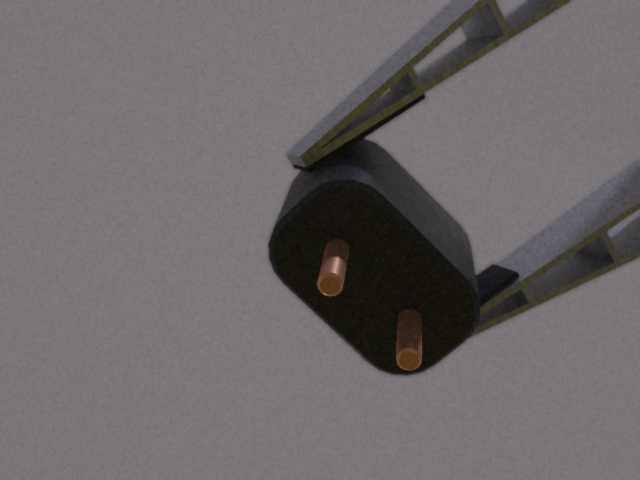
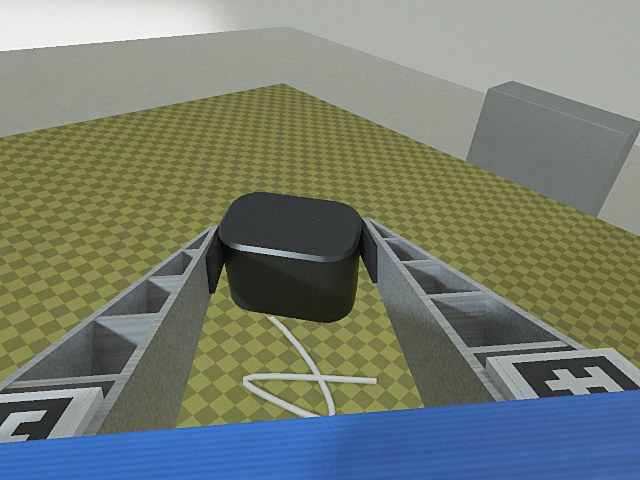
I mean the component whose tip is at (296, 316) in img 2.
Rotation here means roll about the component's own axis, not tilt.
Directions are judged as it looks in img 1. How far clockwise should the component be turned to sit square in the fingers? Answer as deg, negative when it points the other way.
16
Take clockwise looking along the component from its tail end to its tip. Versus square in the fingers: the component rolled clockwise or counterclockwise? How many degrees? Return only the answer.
clockwise, 16°
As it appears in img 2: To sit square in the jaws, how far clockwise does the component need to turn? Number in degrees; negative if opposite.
-16
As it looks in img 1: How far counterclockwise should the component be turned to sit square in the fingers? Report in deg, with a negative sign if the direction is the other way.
-16
